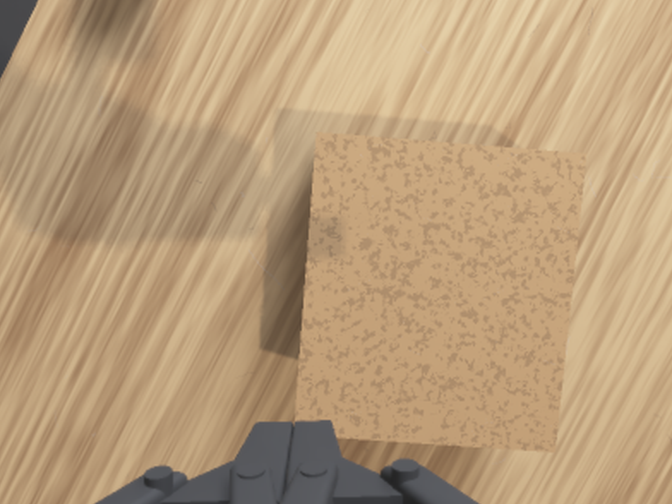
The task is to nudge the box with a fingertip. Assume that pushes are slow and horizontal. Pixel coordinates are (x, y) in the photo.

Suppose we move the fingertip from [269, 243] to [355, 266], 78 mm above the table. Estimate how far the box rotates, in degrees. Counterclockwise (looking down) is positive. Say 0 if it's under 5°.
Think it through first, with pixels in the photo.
In the photo, it goes mostly right.
The center of mass is at [424, 273]. Projected to the push's height, it's at [434, 288].
The push's line passes through the center of mass.
Pushing right, through the center of mass, slides it with almost no turn.
Answer: 0
